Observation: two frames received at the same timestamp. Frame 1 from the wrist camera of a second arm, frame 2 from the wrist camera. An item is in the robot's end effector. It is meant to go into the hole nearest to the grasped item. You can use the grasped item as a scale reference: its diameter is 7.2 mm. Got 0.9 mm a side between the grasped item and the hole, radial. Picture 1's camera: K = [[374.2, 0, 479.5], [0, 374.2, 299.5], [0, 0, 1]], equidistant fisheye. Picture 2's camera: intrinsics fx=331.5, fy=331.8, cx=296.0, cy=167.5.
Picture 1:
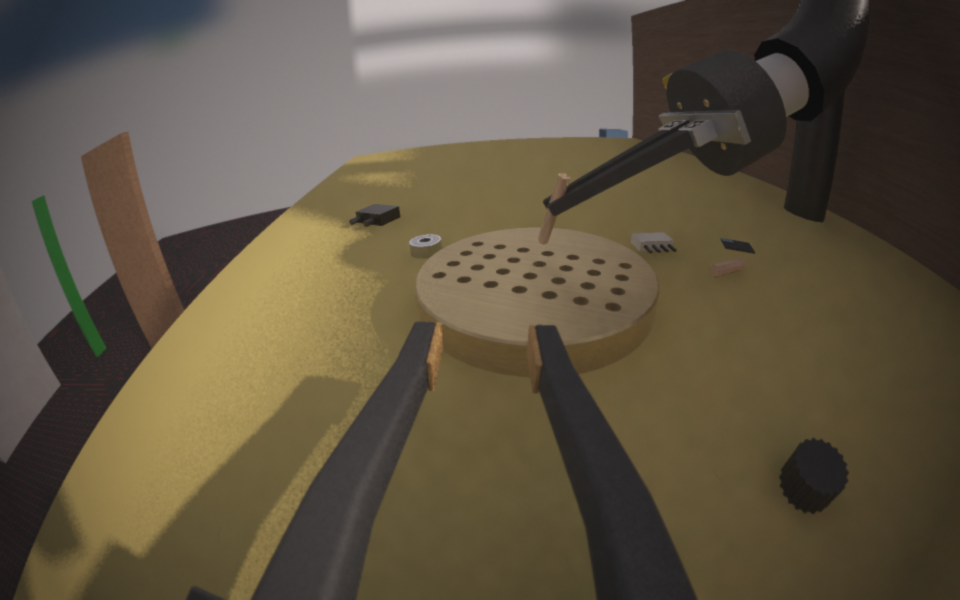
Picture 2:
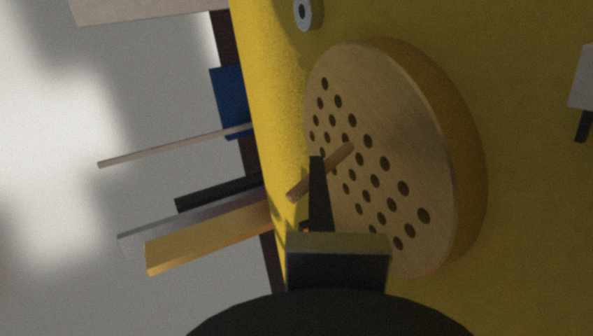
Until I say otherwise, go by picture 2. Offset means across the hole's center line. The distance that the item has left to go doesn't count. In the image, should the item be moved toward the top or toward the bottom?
Bottom
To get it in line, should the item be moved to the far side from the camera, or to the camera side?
To the camera side, 4.2 mm.
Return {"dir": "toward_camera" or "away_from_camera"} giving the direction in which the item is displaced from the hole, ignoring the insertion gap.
{"dir": "away_from_camera"}
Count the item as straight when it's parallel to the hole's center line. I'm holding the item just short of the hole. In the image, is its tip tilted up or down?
Up
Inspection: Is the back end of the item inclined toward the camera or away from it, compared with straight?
The back end is inclined 2.8° toward the camera.
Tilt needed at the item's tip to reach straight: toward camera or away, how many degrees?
Toward, 2.8°
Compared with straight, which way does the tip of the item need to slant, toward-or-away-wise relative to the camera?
Toward the camera
